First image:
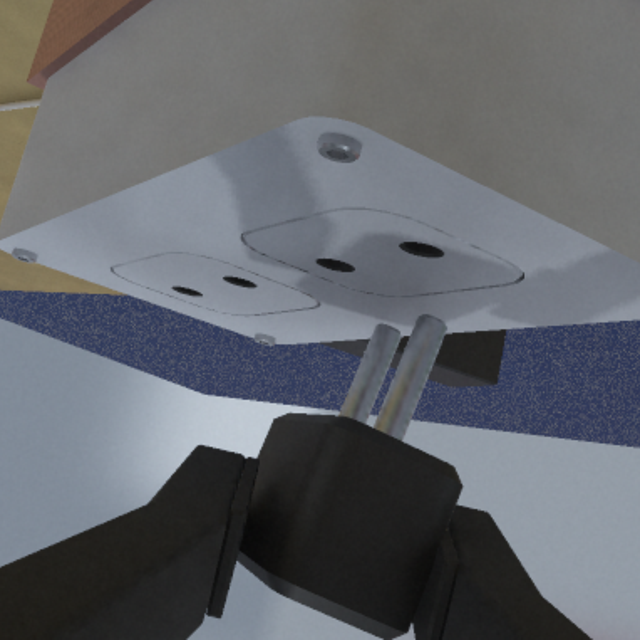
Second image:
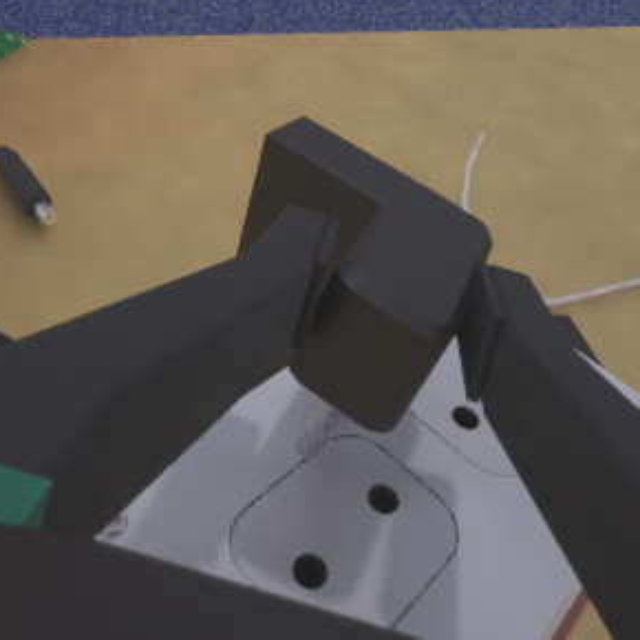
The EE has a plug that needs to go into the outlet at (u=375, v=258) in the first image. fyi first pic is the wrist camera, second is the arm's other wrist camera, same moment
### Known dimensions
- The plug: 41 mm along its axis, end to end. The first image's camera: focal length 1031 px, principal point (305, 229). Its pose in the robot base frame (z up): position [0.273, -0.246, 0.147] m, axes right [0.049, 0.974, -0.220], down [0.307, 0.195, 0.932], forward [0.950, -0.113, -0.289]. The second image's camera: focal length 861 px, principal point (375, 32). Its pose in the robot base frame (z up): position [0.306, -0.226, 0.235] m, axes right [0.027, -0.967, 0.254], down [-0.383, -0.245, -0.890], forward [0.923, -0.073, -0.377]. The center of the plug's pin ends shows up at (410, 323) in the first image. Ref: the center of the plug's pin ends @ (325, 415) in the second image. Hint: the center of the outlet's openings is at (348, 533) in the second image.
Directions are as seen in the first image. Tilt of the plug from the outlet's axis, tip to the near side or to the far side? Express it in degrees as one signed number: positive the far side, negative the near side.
-1
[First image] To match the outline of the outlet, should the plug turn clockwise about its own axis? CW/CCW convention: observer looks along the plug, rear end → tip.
yes
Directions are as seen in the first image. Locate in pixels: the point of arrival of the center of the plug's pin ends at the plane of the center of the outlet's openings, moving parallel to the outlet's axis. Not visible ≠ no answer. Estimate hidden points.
(414, 303)
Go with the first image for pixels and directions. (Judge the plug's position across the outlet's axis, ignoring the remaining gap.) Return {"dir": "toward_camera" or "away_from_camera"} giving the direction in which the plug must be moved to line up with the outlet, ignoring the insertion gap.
{"dir": "toward_camera"}
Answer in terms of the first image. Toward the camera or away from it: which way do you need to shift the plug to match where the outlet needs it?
Toward
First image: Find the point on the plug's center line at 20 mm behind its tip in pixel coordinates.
(359, 450)
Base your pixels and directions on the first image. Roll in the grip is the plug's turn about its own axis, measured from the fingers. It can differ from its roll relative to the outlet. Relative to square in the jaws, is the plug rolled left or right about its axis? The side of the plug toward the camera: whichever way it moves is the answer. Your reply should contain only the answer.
right
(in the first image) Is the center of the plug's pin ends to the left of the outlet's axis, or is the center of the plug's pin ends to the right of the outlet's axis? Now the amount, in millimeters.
6.6 mm right
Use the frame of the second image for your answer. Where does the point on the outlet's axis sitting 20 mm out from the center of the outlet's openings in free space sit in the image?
(380, 446)
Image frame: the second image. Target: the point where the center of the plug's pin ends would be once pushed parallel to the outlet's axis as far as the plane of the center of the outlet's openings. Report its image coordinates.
(321, 427)
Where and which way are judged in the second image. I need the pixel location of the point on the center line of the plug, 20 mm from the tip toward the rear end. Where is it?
(373, 336)
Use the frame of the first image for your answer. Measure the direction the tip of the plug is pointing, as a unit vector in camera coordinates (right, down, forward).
[0.40, -0.88, 0.25]
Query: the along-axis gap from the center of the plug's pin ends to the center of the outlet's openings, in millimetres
3.2
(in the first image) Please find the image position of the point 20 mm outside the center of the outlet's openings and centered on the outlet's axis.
(344, 406)
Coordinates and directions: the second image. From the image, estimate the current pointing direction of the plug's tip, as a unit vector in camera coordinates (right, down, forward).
[-0.43, 0.84, 0.34]
